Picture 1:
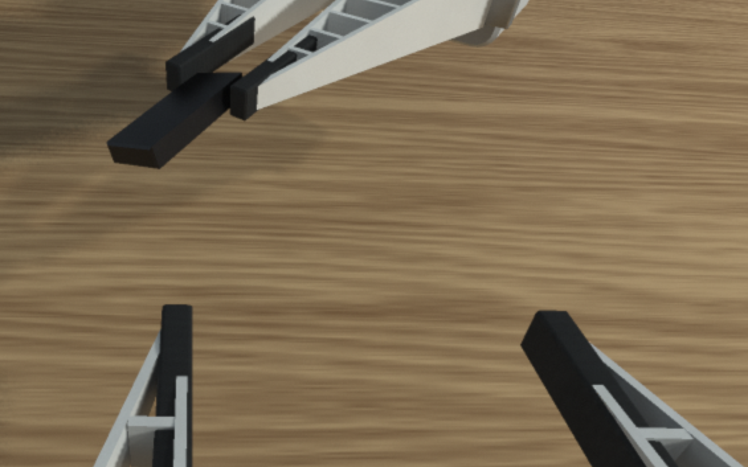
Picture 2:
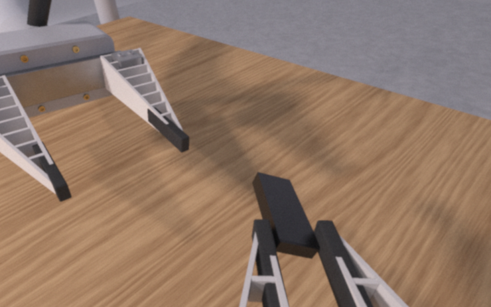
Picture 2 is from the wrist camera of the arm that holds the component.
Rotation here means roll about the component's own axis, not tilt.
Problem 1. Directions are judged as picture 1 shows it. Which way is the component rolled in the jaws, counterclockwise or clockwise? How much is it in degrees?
Counterclockwise, 17°
